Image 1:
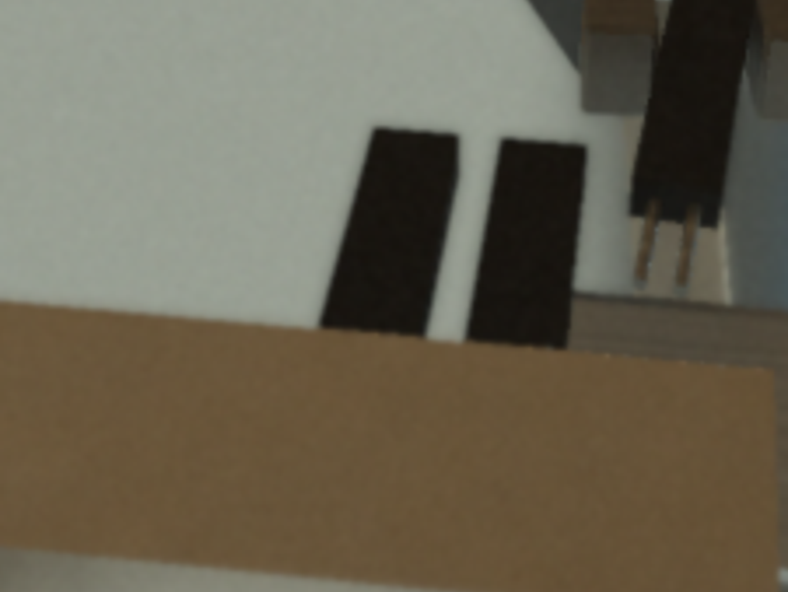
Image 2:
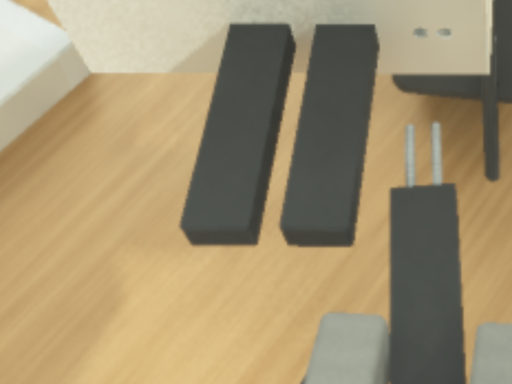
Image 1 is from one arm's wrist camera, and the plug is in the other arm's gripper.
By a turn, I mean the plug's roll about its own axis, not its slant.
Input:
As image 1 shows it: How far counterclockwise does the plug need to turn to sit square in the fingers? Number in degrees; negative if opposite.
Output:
0
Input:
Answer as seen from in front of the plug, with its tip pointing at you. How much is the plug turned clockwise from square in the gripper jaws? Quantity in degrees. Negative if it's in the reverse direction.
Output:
0
